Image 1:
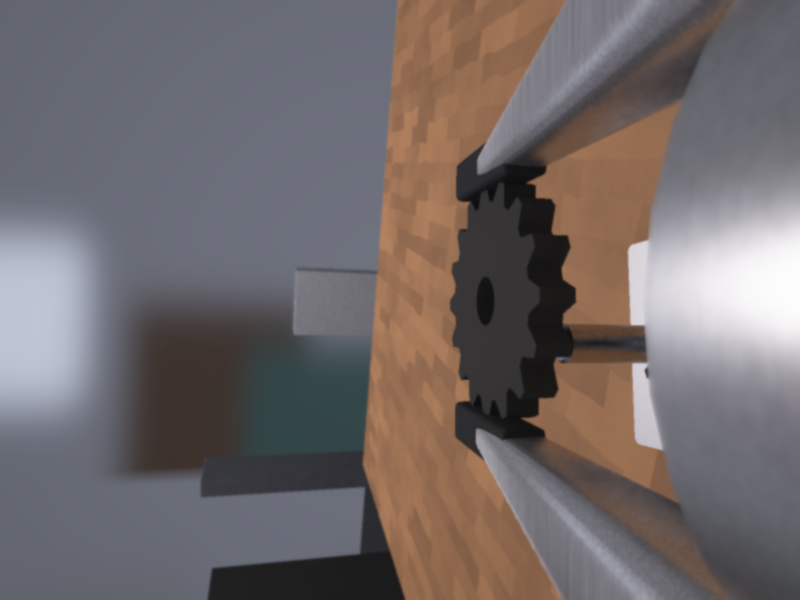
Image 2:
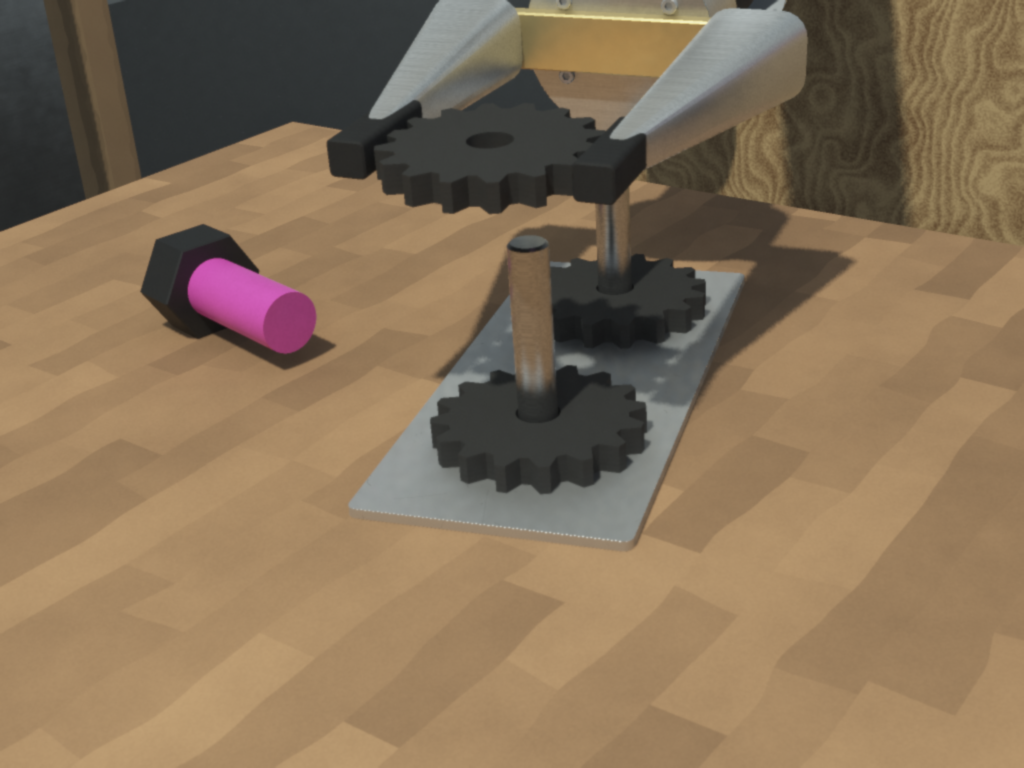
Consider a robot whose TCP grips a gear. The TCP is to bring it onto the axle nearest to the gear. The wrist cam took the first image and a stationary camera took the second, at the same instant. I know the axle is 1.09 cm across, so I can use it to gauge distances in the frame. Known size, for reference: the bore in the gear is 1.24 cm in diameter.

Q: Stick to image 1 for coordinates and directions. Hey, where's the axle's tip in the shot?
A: (559, 343)
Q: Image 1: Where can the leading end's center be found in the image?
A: (514, 301)
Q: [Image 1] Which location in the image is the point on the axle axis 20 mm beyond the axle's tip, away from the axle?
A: (491, 343)
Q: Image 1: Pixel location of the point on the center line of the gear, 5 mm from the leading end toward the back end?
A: (496, 301)
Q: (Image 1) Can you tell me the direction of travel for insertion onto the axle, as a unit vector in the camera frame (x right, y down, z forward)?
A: [0.97, 0.03, 0.25]
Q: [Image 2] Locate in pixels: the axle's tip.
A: (527, 241)
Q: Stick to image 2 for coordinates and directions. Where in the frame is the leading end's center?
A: (492, 169)
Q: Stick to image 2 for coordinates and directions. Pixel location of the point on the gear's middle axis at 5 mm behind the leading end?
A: (490, 151)
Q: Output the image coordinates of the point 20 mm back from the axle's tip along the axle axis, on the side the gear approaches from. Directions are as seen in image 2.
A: (522, 166)
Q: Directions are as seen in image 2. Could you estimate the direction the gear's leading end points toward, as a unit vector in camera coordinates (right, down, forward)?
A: [0.06, 0.87, 0.49]
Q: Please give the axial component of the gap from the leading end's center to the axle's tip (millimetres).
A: 16
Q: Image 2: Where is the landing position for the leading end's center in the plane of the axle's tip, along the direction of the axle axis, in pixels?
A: (496, 230)
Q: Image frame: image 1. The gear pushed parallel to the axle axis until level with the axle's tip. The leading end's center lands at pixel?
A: (572, 302)
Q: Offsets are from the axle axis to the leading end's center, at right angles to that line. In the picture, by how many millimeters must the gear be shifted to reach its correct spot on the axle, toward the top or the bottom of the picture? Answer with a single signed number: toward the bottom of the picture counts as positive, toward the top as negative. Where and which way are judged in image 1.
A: +11 mm
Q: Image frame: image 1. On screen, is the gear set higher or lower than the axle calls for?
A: higher
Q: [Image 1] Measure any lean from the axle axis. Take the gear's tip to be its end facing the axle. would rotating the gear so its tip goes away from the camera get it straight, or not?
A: yes
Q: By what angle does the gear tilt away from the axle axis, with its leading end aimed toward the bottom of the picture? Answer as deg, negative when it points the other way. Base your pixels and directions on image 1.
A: -1
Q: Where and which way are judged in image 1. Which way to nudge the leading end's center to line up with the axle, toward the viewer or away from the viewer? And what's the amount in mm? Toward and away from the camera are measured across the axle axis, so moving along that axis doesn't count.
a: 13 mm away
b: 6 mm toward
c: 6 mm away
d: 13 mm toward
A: c
